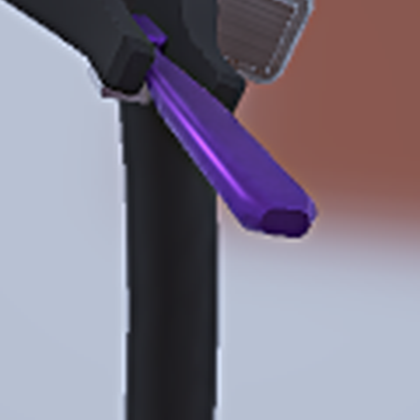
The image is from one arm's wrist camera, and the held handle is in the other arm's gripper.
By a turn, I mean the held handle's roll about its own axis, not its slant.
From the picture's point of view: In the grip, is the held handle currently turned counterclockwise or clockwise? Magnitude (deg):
13 degrees counterclockwise

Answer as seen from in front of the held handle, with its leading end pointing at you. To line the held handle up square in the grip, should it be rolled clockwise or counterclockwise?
clockwise
